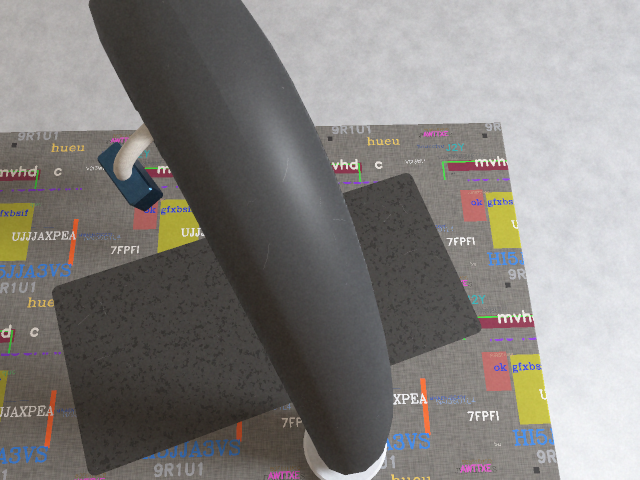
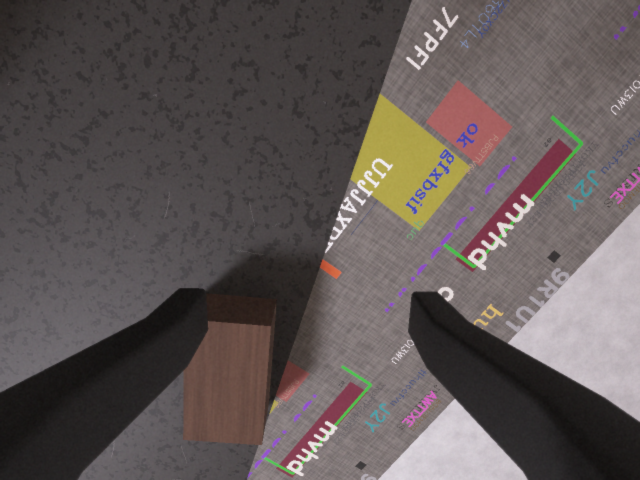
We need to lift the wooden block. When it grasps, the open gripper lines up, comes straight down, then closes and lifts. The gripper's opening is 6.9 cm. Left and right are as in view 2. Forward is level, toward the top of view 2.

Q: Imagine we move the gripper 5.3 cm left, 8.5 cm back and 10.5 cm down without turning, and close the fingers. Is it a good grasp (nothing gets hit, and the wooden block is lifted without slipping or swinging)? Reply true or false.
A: true
